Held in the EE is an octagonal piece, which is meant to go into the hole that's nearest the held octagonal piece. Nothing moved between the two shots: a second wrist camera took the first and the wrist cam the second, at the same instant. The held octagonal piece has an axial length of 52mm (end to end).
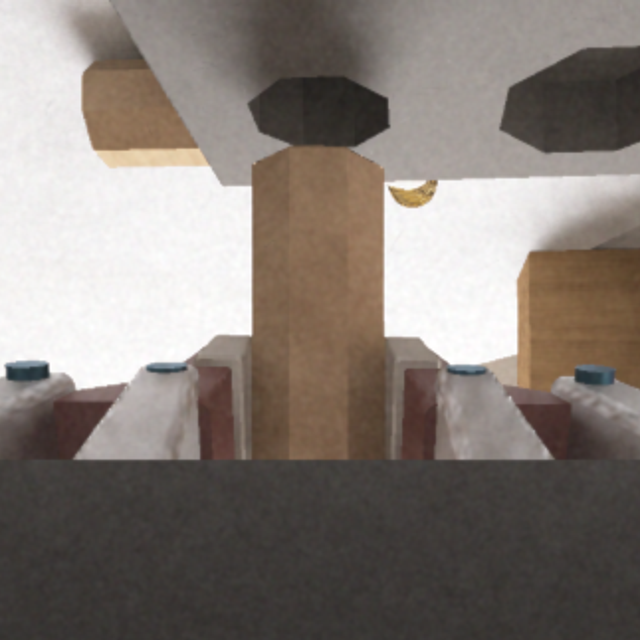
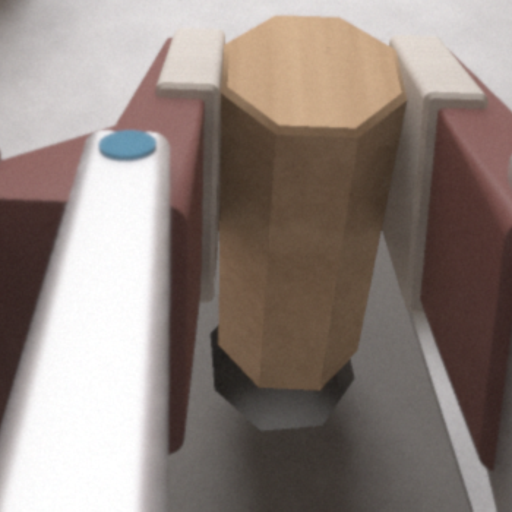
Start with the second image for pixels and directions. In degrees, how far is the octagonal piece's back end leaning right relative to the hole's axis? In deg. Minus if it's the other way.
0

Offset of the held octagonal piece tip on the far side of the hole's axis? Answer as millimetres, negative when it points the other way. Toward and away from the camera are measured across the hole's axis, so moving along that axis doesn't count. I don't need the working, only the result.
-0.4

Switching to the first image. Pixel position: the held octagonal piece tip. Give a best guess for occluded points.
(318, 174)

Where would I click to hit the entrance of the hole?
(320, 116)

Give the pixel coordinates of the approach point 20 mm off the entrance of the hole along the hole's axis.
(321, 236)

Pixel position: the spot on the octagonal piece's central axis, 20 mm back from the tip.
(318, 296)

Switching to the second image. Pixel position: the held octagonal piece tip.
(286, 323)

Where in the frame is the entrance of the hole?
(280, 355)

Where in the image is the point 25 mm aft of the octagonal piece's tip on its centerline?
(297, 218)

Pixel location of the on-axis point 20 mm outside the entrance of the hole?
(287, 281)

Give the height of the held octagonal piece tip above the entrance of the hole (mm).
9.9

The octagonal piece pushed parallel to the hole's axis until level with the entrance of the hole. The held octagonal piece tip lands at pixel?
(283, 358)

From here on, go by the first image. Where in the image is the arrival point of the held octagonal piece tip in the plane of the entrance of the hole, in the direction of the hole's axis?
(318, 114)
